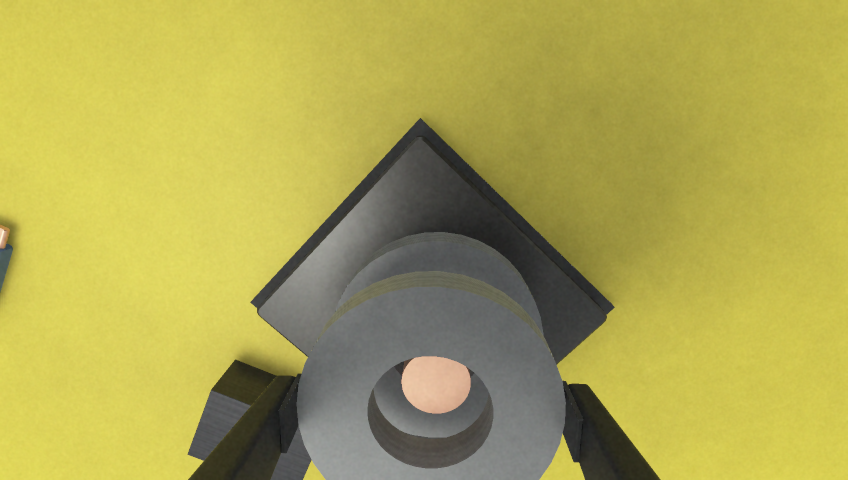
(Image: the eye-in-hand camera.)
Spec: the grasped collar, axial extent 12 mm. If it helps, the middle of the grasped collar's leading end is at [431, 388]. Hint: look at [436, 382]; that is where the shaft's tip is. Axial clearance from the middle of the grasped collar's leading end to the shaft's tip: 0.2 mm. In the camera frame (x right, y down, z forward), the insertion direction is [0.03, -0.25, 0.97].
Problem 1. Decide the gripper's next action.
It's lined up and straight, so slide it straight on.
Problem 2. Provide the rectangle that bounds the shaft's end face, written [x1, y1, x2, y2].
[401, 351, 470, 413]
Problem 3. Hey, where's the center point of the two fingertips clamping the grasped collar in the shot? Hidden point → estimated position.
[430, 396]
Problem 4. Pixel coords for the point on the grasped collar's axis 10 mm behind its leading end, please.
[430, 409]
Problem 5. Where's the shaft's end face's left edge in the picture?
[401, 381]
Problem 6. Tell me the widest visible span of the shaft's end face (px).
69 px
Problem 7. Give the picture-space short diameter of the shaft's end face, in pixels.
62 px
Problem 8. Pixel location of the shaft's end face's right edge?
[470, 383]
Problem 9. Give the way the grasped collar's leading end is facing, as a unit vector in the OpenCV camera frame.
[0.03, -0.25, 0.97]
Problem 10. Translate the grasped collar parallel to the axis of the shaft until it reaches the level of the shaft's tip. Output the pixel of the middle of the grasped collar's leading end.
[431, 387]
